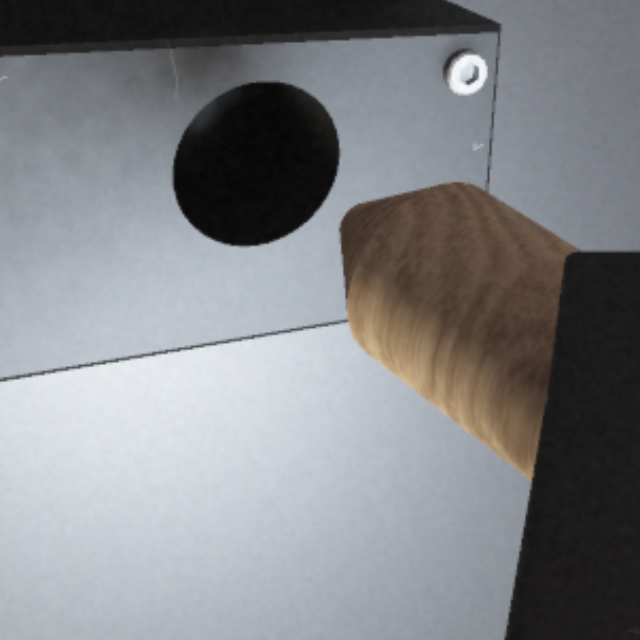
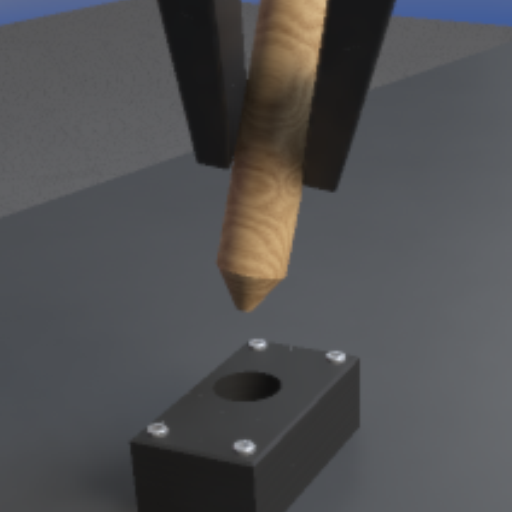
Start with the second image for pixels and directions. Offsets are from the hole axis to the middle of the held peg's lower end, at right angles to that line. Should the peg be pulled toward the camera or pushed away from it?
pulled
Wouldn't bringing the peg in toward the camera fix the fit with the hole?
Yes
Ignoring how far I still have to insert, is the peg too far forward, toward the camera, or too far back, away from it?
It's too far back.
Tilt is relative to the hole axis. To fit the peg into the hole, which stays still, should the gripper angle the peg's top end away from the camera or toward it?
Angle the top end 7 degrees toward the camera.
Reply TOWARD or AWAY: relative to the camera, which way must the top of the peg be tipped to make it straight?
TOWARD
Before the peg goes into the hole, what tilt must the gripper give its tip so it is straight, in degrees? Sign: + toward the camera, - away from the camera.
-7°
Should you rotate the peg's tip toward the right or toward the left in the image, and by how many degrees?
Toward the right, 13°
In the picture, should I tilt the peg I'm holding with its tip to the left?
No
